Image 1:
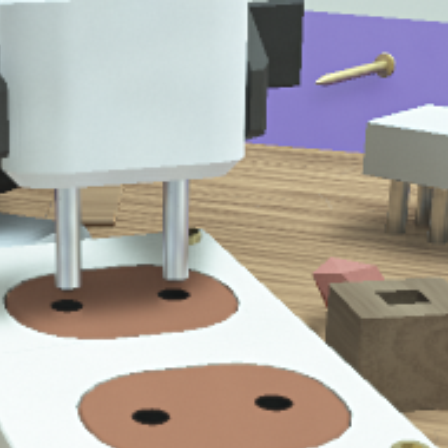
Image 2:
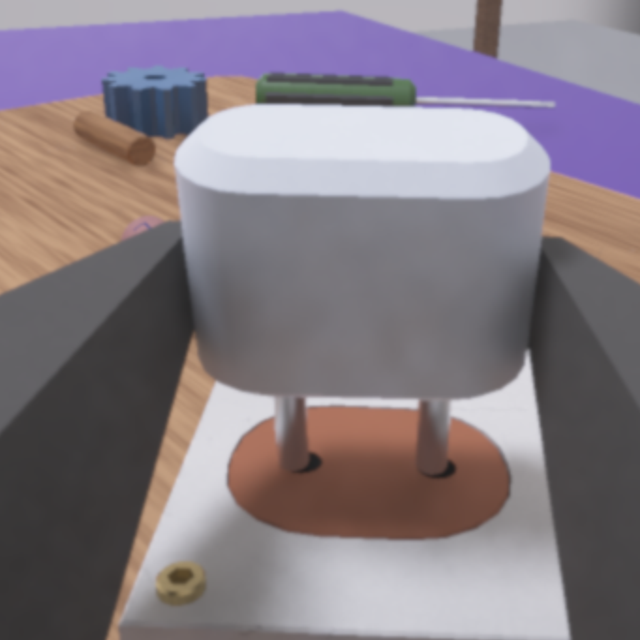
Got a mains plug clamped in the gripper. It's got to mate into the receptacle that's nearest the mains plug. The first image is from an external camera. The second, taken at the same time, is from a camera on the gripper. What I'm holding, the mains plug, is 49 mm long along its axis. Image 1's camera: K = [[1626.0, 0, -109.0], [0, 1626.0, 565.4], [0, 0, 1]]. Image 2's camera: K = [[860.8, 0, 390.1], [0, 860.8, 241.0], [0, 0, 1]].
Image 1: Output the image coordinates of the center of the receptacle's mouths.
[120, 300]
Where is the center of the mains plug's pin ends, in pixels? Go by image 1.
[122, 284]
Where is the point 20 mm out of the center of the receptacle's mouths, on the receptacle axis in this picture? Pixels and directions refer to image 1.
[125, 185]
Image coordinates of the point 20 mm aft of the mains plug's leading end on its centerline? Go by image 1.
[122, 165]
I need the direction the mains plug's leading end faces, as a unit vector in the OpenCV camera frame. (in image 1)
[0.05, 0.94, 0.34]
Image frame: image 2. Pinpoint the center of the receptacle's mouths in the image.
[369, 464]
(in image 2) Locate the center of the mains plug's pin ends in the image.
[362, 463]
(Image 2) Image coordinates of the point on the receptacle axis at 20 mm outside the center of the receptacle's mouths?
[374, 336]
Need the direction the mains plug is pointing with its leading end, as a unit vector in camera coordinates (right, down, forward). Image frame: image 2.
[-0.02, 0.86, 0.51]
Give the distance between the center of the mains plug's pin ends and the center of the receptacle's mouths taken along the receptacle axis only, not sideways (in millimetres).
1.8
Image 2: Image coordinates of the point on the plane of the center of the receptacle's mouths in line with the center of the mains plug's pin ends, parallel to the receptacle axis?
[361, 474]
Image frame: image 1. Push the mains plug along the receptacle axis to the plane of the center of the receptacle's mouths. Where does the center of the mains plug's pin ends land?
[121, 294]
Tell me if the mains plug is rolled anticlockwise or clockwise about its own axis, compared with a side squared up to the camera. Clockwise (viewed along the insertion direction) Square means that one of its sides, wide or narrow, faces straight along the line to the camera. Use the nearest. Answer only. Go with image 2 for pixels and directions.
Clockwise
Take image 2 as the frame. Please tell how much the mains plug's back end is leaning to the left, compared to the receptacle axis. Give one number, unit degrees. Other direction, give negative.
1
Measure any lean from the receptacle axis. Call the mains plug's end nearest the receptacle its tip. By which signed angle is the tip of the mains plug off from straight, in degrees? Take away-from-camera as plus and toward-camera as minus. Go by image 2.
+11°
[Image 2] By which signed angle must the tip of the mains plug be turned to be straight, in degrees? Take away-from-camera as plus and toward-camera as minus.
-11°
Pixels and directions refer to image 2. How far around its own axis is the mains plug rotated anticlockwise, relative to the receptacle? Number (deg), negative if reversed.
0
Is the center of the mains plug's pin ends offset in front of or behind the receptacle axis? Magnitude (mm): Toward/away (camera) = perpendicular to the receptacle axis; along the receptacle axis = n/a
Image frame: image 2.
2.5 mm in front
